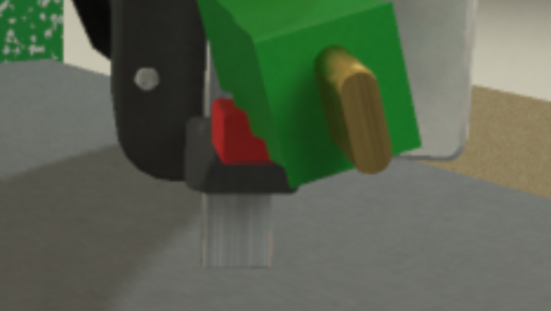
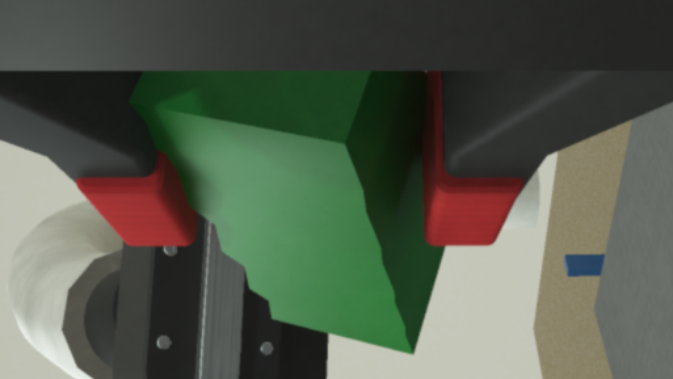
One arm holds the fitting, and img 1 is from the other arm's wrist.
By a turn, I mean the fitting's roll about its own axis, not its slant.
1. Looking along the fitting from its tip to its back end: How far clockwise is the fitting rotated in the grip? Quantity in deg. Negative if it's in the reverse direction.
-17
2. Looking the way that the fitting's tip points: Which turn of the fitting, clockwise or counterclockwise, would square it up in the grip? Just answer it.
counterclockwise
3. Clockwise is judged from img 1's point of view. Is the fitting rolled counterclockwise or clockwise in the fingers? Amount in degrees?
counterclockwise, 17°
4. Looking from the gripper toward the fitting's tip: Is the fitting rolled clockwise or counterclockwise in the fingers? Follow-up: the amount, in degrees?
clockwise, 17°
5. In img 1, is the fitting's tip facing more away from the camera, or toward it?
toward
